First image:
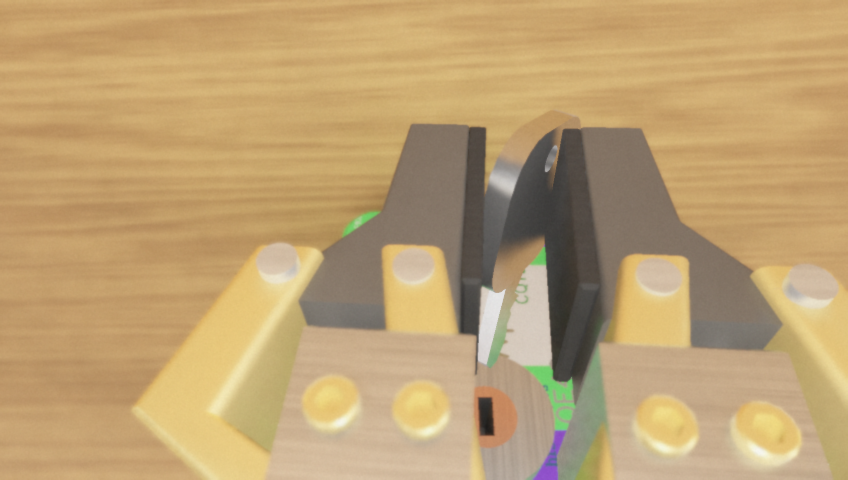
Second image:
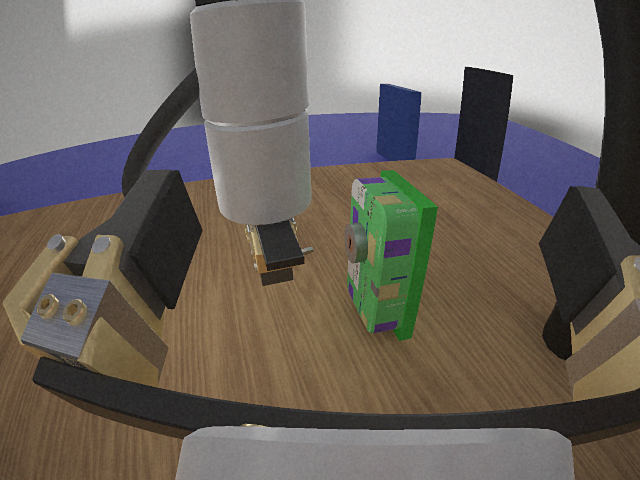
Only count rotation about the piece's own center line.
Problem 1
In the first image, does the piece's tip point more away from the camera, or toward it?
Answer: away
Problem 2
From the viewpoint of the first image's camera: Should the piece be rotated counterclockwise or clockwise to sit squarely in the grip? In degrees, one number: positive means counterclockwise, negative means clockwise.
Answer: 27.4
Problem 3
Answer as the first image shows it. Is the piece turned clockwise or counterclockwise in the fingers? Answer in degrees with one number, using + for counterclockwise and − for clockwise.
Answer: -27.4
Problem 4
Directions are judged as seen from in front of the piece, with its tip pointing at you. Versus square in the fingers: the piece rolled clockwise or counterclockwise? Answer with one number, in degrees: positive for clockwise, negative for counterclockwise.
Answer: -27.4
